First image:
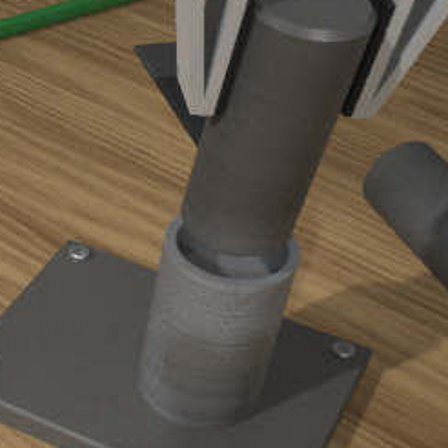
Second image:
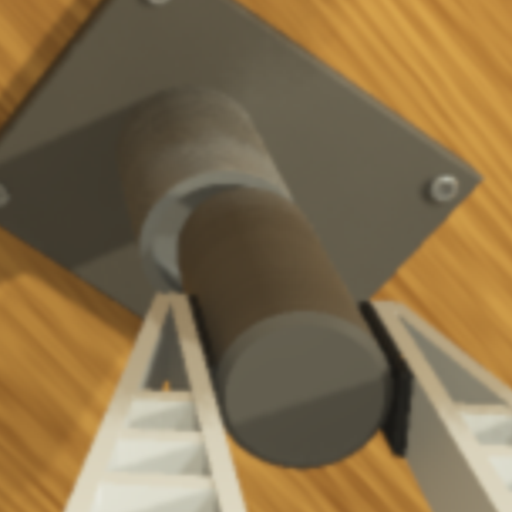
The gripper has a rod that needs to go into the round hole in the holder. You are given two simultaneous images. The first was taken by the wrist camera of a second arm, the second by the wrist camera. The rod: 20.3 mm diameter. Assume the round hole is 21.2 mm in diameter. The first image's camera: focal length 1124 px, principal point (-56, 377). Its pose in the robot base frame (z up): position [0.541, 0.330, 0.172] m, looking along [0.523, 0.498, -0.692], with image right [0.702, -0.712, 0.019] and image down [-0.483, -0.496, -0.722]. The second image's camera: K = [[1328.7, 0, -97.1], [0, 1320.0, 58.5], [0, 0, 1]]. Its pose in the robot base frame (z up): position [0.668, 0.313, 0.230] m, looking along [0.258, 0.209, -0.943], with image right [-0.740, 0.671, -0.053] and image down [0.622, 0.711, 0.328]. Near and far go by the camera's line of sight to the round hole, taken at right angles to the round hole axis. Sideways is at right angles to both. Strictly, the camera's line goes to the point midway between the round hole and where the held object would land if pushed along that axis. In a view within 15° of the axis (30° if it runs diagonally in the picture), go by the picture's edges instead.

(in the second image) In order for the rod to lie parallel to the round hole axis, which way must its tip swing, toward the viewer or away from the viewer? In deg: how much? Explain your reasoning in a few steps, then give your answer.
If it were straight, the rod would be seen about 29° from end-on
It's seen about 23° from end-on
Its tail end leans 29 - 23 = 6° toward the viewer, so its tip points away from the viewer
So: Toward, 6 degrees
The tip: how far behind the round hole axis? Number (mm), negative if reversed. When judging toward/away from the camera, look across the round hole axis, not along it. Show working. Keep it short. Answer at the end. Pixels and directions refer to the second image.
The second image: tip at (244, 249), round hole at (222, 245)
The first image: tip at (234, 223), round hole at (232, 244)
Let g be the gap along the axis, d the offset away from the second image's camera, and s the offset to the right in the second image
s ≈ 2.9 mm
In the second image it looks 1.5 mm out along the axis: 0.48 g + 0.88 d - 0.01 s = 1.5
In the first image it looks 3.8 mm out along the axis: 0.81 g + 0.41 d - 0.41 s = 3.8
Solving: g = 7.3 mm, d = -2.2 mm
So: -2.2
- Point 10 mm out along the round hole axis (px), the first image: (242, 200)
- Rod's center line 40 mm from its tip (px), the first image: (301, 28)
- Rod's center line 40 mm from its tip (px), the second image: (295, 375)
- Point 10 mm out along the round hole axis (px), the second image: (234, 276)
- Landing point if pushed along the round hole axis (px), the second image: (235, 227)
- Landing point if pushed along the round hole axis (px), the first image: (226, 255)
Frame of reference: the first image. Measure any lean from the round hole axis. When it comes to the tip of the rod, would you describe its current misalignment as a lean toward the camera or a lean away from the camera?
Away
